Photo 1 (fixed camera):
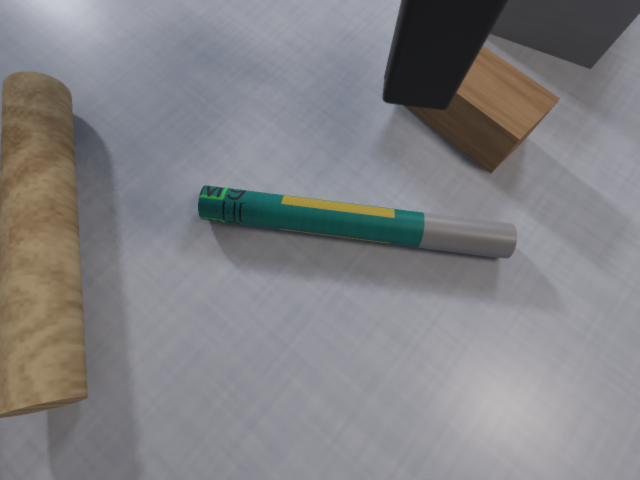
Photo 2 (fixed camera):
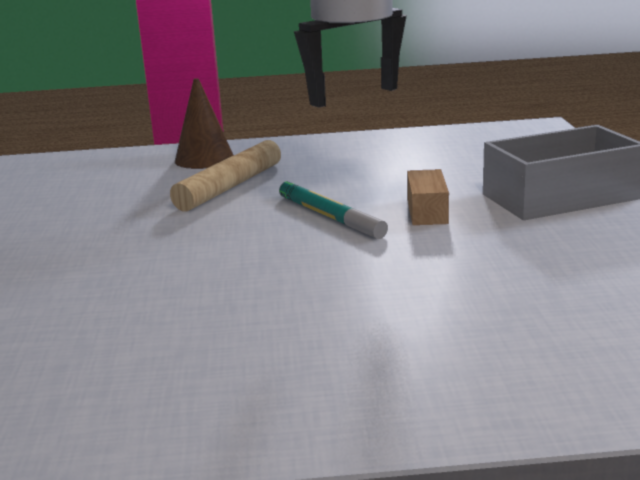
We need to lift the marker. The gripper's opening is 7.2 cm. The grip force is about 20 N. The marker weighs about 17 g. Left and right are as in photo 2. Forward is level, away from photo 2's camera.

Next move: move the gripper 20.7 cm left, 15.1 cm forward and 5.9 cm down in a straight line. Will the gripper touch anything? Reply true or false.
true
